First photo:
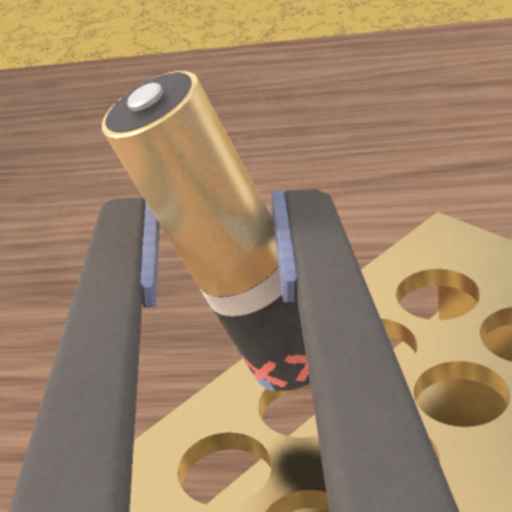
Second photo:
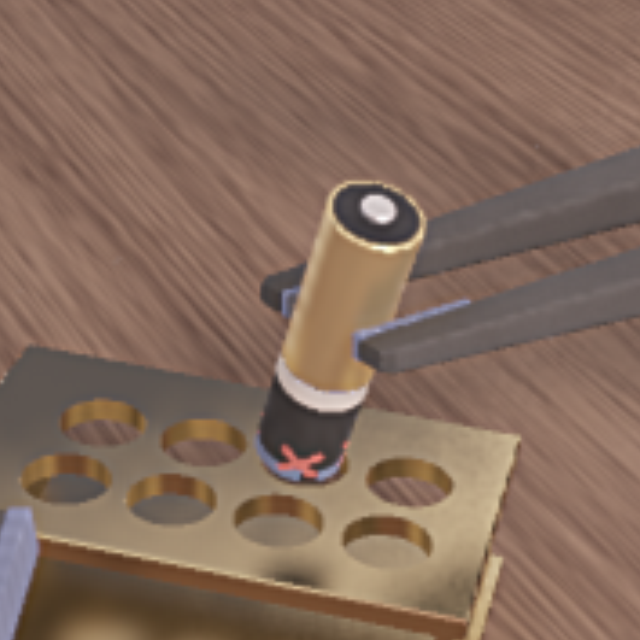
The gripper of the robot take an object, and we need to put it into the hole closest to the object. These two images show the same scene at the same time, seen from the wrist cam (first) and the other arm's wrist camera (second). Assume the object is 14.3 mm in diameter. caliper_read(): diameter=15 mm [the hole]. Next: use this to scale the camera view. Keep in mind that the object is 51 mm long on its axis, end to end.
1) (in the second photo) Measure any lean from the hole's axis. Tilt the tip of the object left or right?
Right

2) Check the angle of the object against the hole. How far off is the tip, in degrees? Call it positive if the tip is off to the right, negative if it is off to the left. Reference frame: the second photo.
-10°

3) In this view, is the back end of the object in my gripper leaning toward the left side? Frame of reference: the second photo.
No

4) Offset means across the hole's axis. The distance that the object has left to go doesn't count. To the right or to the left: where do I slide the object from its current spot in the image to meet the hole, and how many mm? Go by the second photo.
To the left, 2.4 mm

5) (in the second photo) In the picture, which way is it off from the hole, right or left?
right

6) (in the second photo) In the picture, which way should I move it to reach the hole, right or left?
left

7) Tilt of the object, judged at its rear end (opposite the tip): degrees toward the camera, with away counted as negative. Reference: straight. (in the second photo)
14°

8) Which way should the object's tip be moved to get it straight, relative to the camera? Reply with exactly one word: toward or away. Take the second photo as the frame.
toward

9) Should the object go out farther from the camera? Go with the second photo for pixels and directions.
No
